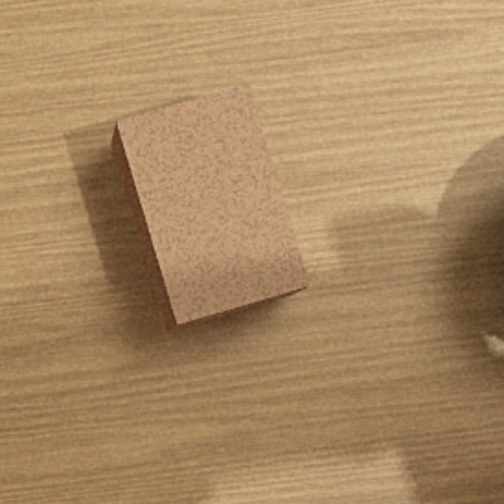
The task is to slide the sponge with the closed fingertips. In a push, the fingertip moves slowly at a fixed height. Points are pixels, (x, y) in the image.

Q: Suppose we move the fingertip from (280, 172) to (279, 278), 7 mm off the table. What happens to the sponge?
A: It slides, and turns clockwise by about 10° (seen from above).
